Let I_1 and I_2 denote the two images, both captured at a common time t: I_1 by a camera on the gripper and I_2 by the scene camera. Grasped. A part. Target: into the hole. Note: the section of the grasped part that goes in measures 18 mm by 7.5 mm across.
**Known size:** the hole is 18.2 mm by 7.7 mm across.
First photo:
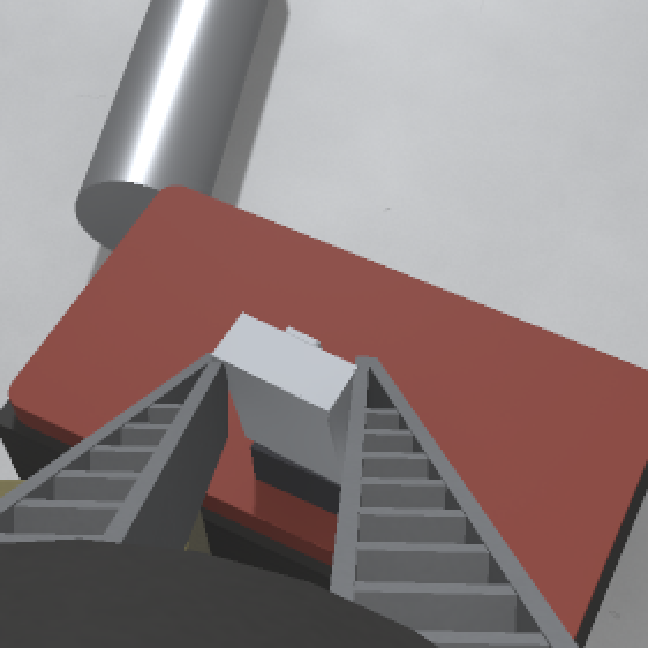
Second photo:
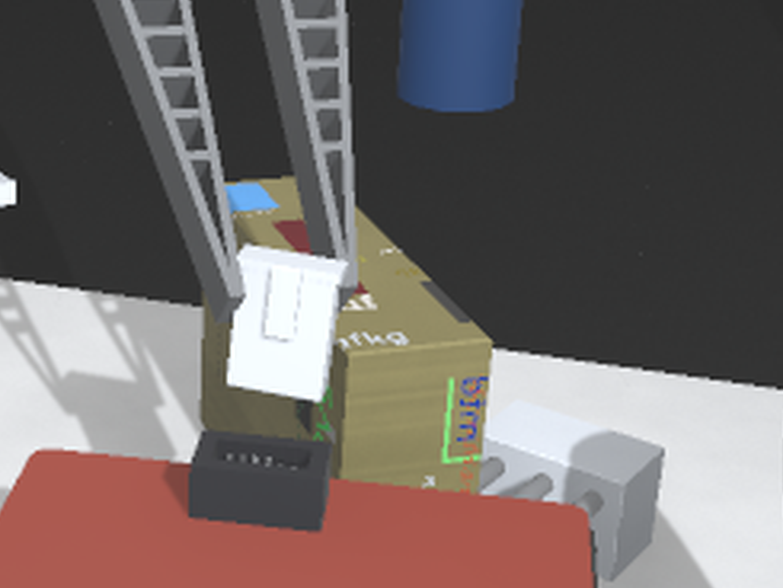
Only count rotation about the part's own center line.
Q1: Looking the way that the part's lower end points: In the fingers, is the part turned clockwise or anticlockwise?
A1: Clockwise
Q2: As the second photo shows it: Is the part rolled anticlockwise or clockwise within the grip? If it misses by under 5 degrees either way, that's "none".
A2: Clockwise
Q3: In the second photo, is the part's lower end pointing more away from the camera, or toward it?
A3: Away
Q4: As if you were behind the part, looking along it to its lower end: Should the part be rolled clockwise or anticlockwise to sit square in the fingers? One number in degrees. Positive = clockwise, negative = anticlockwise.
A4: -29
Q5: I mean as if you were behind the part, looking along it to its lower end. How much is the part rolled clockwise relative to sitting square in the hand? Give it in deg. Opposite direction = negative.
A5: 29
